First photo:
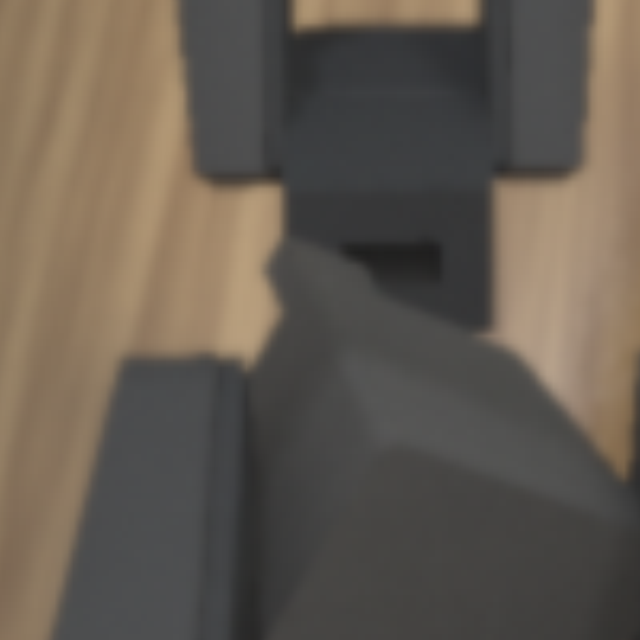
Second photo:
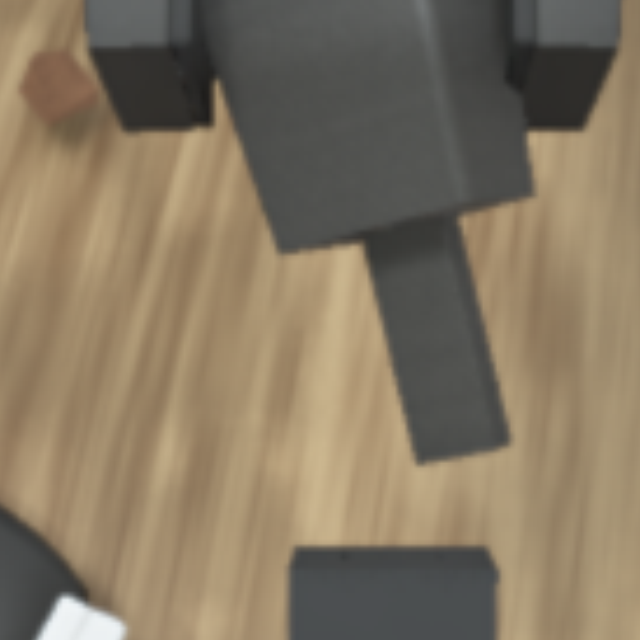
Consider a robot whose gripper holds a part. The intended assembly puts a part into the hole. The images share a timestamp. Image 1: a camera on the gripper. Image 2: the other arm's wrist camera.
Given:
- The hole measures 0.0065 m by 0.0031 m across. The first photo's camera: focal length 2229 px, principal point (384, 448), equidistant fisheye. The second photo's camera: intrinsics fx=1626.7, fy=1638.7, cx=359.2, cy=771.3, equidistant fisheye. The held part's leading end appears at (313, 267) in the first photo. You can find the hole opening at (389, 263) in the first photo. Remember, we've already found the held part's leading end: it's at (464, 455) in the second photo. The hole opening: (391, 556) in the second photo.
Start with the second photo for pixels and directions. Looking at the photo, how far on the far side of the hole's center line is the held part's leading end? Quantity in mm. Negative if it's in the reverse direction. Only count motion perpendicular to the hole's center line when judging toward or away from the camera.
-3.1
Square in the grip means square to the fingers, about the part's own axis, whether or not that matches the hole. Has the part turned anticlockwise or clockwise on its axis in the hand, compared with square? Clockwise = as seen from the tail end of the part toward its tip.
Clockwise
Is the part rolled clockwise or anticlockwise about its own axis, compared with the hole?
Clockwise
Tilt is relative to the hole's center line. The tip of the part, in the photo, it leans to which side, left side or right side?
right
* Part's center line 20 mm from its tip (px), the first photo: (394, 434)
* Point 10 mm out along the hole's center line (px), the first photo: (390, 336)
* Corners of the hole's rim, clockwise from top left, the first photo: (338, 243), (440, 241), (440, 284), (339, 286)
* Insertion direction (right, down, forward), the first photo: [0.00, -0.51, 0.86]
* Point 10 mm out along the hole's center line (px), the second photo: (392, 407)
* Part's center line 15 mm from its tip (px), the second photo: (409, 229)
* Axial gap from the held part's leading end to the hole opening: 7.1 mm
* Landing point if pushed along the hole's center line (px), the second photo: (463, 564)
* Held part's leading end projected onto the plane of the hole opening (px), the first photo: (316, 218)
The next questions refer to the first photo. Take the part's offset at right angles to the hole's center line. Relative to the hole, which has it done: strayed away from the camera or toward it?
toward
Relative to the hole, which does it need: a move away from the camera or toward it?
away
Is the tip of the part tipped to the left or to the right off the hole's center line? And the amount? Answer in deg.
13.8 deg left
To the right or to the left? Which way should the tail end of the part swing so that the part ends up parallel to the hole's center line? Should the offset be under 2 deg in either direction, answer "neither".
Left
